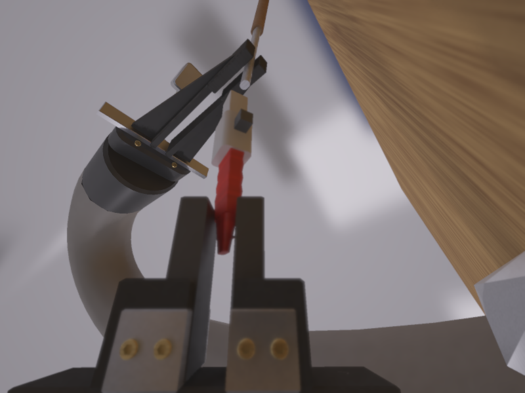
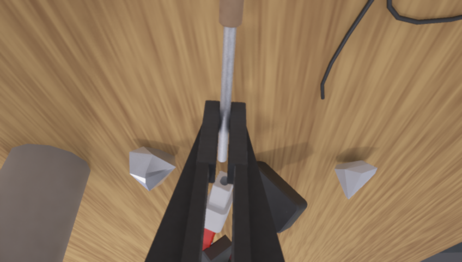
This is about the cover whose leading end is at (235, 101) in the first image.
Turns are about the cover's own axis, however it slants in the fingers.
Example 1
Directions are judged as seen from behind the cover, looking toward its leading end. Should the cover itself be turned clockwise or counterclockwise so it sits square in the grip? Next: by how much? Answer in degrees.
29° counterclockwise

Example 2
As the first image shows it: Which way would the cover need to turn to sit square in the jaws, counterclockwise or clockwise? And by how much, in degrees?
29° counterclockwise

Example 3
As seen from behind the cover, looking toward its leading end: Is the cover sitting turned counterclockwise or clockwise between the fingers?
Clockwise

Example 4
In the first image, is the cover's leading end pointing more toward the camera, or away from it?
Away
